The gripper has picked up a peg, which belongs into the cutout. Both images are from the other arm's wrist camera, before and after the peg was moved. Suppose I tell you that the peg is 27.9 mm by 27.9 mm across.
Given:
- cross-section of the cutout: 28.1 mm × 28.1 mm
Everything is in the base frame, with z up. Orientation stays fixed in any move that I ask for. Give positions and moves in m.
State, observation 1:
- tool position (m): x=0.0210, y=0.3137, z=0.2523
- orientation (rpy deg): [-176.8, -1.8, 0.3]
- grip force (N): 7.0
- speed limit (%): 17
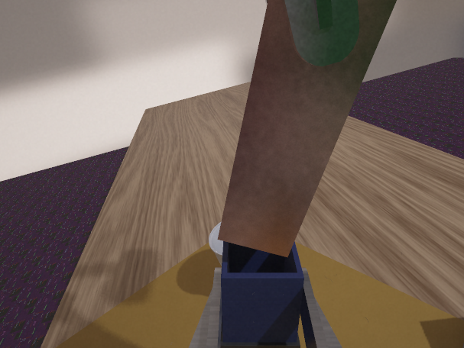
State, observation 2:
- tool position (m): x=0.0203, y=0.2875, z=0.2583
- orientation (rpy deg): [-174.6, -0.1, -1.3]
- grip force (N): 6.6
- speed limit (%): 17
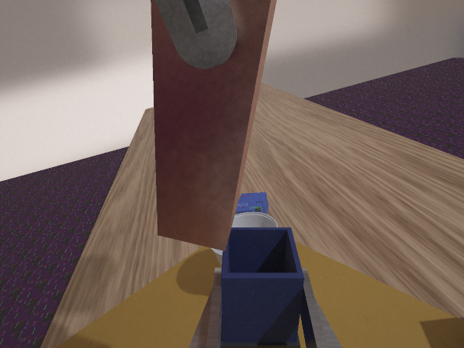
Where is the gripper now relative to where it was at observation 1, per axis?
x=-0.0007, y=-0.0262, z=0.0060
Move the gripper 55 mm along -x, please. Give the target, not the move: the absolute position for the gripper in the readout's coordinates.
x=-0.0347, y=0.2875, z=0.2583
